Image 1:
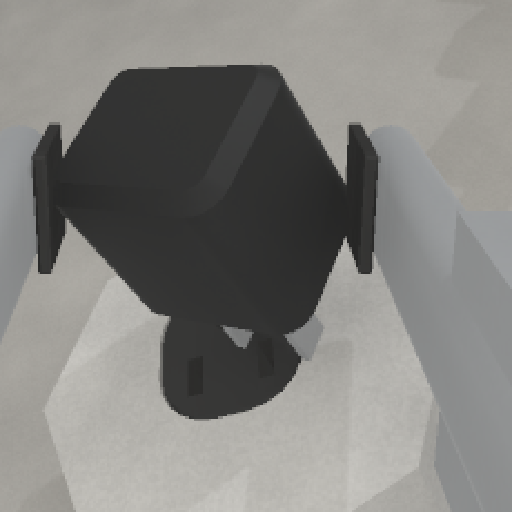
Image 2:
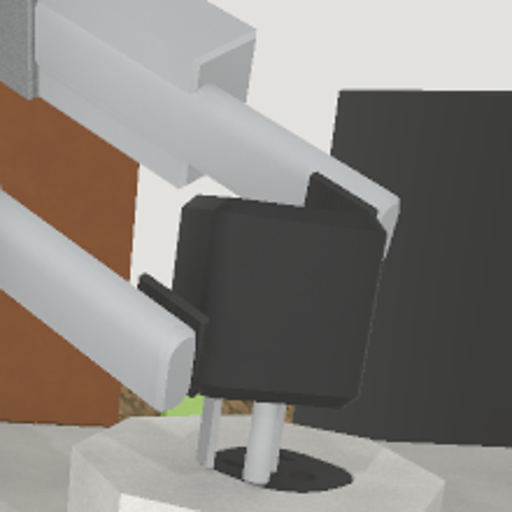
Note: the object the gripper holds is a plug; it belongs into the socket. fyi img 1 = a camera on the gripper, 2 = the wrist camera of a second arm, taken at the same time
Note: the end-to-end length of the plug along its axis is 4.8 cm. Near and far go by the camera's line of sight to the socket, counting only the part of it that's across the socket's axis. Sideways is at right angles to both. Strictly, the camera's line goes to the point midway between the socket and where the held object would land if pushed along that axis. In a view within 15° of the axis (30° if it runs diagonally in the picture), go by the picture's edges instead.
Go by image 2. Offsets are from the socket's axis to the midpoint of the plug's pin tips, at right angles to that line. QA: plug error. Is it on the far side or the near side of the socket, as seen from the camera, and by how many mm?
Near side, 11 mm
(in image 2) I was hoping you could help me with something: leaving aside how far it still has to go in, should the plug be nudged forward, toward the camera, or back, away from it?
back
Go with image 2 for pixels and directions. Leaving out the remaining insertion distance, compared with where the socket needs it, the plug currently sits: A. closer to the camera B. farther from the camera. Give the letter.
A
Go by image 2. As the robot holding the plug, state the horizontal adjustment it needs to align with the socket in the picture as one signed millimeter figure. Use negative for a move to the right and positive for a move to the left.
-6 mm
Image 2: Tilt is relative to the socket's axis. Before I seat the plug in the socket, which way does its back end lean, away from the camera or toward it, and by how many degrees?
Away from the camera, by 4.9 degrees.
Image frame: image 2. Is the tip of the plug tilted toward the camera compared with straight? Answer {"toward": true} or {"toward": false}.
{"toward": true}
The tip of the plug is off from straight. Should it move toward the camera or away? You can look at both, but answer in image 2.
away
